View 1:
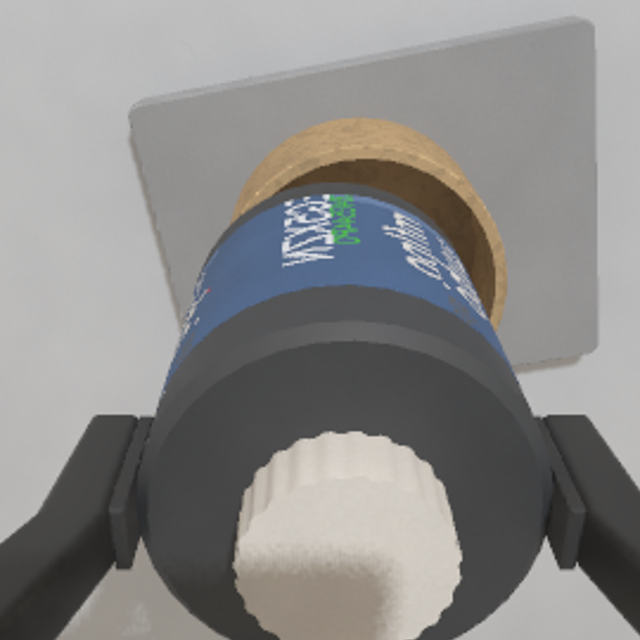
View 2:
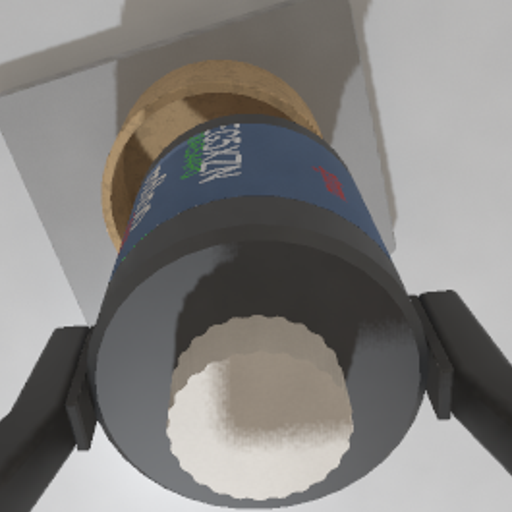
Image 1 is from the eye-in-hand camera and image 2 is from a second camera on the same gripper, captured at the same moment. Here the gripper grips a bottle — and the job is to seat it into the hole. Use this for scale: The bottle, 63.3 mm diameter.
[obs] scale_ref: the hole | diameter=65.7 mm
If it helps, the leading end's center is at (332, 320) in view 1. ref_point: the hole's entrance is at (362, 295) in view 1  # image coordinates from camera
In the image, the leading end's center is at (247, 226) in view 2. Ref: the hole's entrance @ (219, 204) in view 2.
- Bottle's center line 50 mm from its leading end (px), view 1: (338, 425)
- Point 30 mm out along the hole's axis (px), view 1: (369, 344)
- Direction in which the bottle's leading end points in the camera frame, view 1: [0.00, -0.51, 0.86]
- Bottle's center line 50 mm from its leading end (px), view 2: (252, 312)
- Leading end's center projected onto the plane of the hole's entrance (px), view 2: (245, 204)
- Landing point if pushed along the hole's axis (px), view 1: (330, 292)
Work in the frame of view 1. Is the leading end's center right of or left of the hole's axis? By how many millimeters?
Left, 7.8 mm
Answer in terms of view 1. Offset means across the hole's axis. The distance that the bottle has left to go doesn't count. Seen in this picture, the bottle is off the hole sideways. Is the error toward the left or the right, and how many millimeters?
Toward the left, 7.8 mm
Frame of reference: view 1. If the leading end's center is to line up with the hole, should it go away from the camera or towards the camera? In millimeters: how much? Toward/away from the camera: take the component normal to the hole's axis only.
Away, 1.7 mm
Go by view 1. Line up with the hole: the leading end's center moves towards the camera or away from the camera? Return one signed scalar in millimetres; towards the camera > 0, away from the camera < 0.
-1.7
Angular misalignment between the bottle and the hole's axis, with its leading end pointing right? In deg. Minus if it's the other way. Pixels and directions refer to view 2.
0
